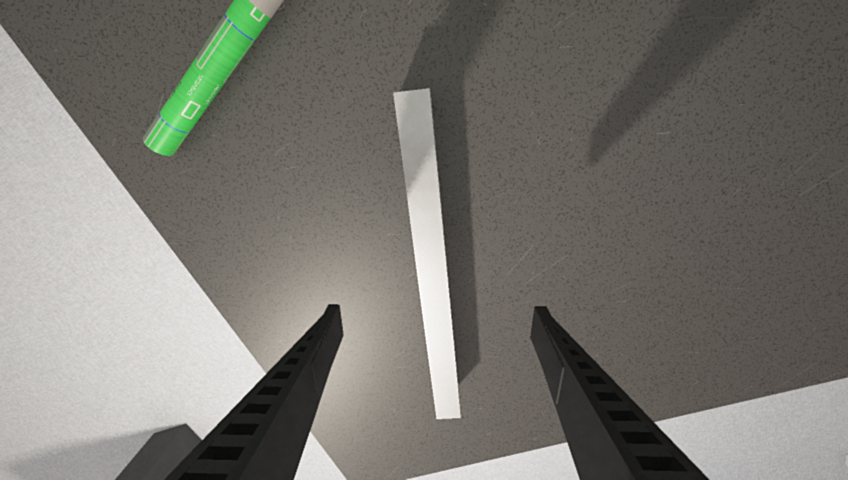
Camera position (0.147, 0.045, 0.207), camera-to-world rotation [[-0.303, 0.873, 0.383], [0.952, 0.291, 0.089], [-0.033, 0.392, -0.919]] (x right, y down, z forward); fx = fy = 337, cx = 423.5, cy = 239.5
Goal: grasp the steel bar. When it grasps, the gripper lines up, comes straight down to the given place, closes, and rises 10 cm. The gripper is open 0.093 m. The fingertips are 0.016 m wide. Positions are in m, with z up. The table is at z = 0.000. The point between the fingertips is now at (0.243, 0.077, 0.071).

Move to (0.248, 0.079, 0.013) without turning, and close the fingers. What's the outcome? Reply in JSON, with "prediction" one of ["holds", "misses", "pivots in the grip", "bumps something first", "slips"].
{"prediction": "holds"}

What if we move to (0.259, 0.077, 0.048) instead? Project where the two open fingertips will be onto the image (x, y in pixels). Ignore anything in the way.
(346, 318) and (509, 320)
